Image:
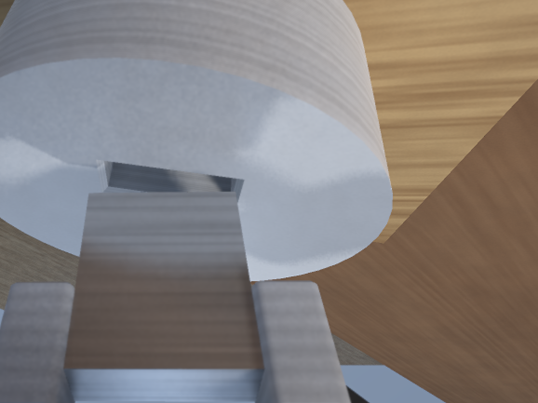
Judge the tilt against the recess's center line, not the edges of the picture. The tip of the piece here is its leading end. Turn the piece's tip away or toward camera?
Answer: toward
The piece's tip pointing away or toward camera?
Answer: away
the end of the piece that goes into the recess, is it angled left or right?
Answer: left
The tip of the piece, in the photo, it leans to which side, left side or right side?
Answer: left
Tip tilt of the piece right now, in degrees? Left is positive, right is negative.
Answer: +8°
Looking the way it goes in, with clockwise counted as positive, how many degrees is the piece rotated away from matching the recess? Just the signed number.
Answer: -2
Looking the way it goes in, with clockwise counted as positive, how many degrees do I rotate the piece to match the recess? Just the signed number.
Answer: +2
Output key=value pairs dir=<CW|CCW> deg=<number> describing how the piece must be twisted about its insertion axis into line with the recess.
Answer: dir=CW deg=2
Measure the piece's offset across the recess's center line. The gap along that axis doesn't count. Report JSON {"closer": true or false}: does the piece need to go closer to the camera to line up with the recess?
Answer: {"closer": false}
